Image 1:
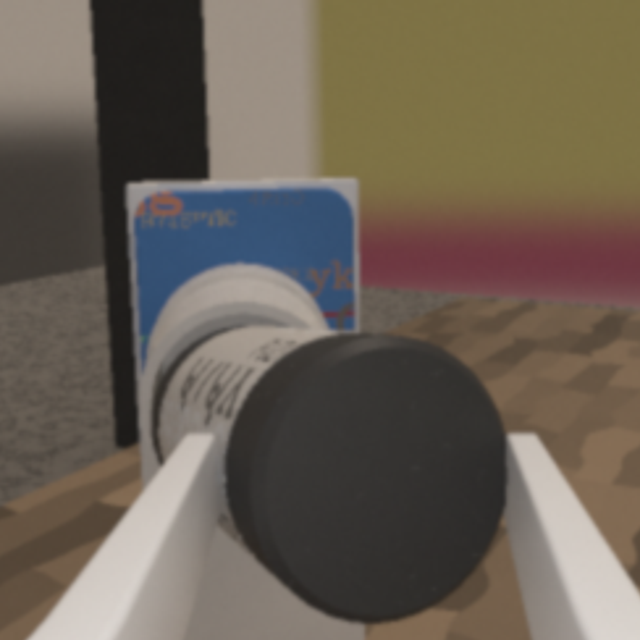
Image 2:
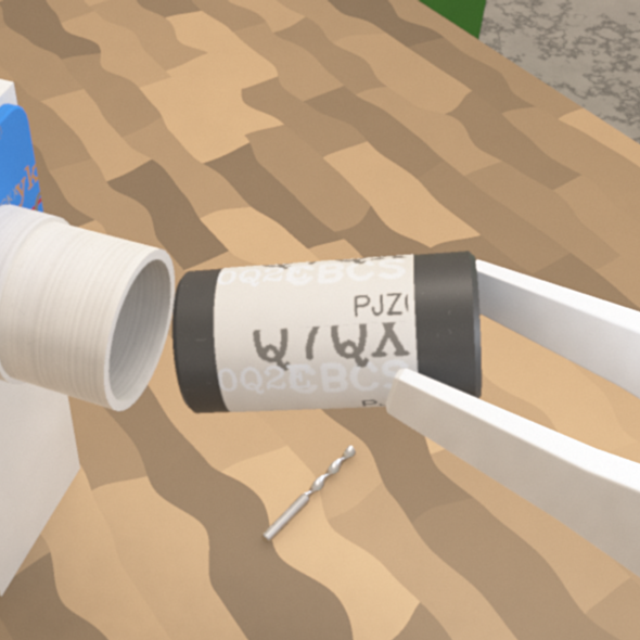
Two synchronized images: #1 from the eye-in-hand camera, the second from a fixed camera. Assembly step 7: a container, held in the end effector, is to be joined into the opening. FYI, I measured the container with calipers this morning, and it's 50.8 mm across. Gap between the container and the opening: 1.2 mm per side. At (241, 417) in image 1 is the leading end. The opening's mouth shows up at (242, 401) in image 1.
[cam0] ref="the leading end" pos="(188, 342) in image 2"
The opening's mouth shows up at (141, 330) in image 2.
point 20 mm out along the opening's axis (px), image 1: (242, 422)
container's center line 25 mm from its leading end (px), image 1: (268, 428)
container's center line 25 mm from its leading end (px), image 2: (257, 338)
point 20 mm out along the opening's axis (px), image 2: (192, 345)
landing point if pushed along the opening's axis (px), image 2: (140, 329)
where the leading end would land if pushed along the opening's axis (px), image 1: (241, 397)
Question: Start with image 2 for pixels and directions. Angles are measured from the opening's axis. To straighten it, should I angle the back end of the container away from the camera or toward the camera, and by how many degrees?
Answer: Toward the camera, 3 degrees
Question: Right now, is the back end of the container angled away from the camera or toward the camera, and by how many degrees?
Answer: Away from the camera, 3 degrees
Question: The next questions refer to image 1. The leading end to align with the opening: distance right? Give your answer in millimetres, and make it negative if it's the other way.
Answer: 0.3
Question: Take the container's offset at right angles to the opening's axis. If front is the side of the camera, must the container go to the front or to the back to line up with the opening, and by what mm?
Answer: To the back, 1.2 mm.
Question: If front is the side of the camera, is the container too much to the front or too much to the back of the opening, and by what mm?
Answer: Too much to the front, 1.2 mm.
